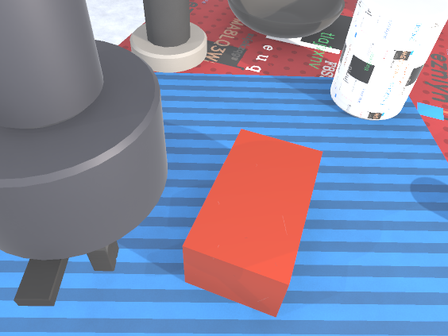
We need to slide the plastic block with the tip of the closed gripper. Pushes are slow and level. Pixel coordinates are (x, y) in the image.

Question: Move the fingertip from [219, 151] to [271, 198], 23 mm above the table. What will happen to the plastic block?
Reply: It slides, and turns clockwise by about 30° (seen from above).
